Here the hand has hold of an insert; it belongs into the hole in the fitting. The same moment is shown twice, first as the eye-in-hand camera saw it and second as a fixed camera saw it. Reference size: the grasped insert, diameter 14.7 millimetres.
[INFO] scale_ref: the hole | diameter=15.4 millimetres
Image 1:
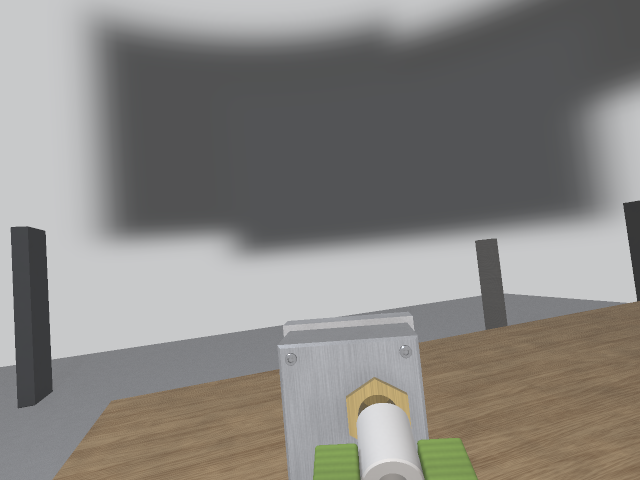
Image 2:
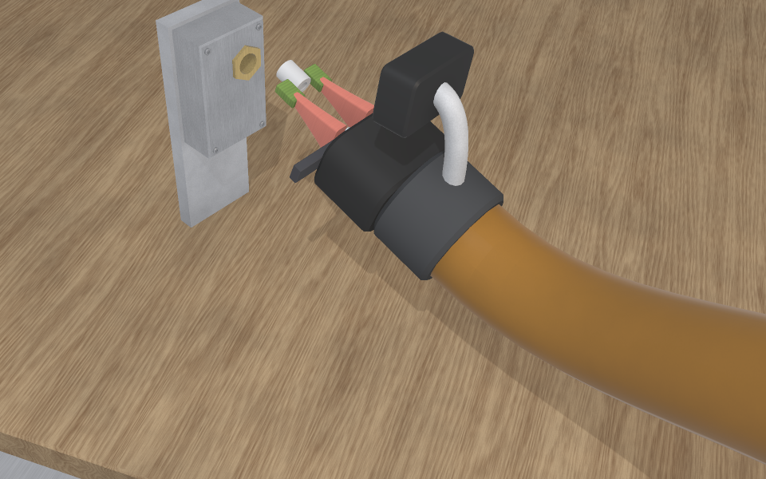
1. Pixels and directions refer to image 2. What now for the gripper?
Swing the insert's rear end 13 degrees up in the image and 14 degrees closer to the camera, pivoting on its leading end. Shift the insert 10 mm down in the image and 9 mm farther from the camera. Then guide it straight in.
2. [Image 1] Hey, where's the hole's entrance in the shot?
[378, 415]
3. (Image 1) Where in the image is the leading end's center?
[382, 424]
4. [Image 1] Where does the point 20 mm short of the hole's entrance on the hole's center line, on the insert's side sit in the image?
[383, 443]
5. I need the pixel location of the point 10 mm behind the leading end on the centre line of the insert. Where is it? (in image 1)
[388, 455]
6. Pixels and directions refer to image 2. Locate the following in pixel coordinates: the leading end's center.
[284, 68]
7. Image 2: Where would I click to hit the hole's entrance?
[248, 63]
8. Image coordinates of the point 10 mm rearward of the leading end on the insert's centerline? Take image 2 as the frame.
[295, 78]
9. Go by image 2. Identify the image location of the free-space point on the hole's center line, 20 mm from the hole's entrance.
[268, 75]
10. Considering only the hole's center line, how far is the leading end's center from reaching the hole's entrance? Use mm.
36 mm
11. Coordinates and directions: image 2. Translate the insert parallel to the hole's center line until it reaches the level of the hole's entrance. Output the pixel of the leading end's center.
[247, 46]
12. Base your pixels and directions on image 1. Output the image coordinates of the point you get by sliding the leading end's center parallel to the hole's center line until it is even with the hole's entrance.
[374, 379]
